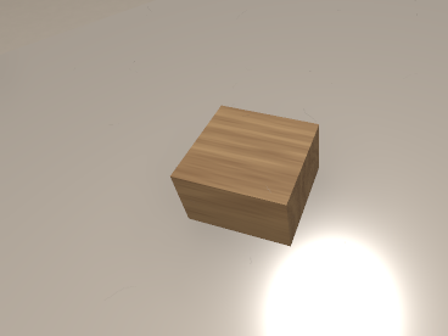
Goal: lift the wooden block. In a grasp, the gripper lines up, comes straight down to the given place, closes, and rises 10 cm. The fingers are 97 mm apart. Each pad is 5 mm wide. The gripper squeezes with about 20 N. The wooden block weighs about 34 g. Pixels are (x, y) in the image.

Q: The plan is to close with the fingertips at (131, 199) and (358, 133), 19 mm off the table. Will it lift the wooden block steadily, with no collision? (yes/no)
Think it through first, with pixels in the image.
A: Way in: clear.
The fingers overlap it by 10 mm from their tips.
Width at the pads: 61 mm
Once gripped, the pads press on it about 25° from head-on.
Weight: about 34 g
Center of mass: (253, 171), 1 mm horizontally from the middle of where it's gripped
The pads can hold that.
Answer: yes
